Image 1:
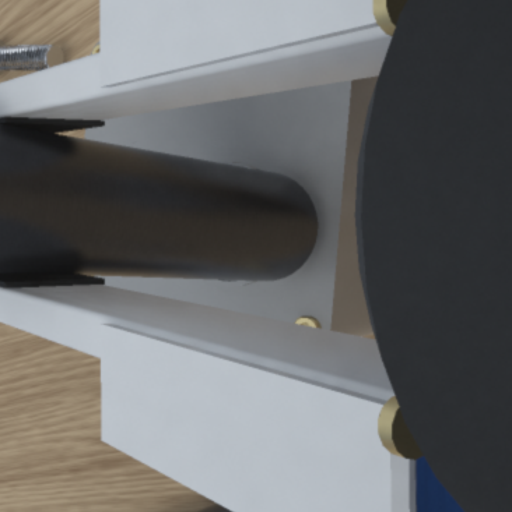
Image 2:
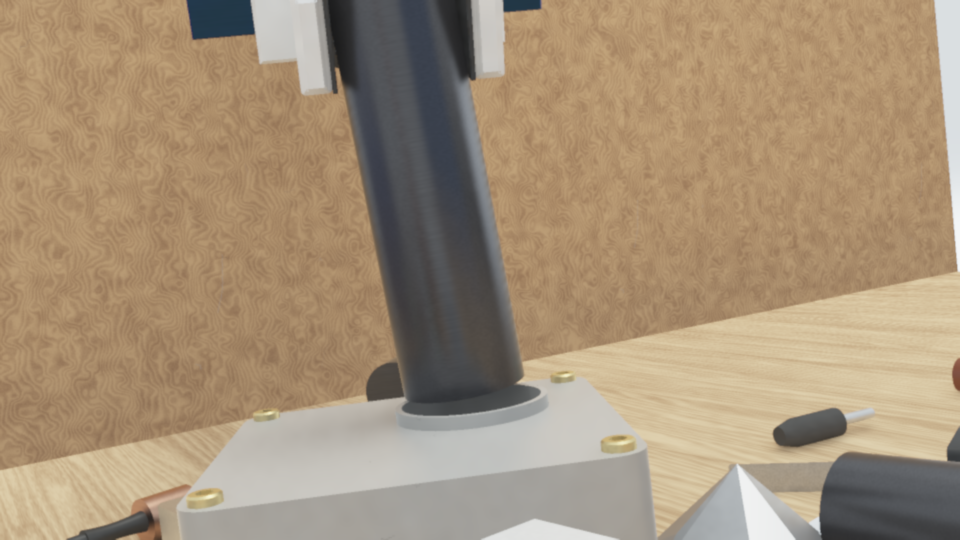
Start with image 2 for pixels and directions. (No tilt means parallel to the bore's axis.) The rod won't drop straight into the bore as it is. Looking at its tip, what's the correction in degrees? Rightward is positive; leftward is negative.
-4°
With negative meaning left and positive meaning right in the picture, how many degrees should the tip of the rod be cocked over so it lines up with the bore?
-4°
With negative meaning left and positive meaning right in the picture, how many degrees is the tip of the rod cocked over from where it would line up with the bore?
4°
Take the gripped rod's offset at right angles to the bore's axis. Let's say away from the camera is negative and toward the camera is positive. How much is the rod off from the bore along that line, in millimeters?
-12.4 mm
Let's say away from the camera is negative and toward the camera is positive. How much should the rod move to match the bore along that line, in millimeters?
+12.4 mm
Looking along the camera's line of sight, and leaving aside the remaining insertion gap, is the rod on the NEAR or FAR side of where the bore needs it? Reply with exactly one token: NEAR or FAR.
FAR
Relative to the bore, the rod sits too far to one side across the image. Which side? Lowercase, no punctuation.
left
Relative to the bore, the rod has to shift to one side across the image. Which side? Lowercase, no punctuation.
right
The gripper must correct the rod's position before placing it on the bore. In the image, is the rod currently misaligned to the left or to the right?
To the left
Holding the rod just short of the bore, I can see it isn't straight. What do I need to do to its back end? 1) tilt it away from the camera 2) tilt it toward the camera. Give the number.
1
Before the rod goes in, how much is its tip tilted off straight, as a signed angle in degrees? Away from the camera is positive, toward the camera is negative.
+3°
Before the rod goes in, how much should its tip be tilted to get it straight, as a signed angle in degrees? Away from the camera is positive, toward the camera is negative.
-3°
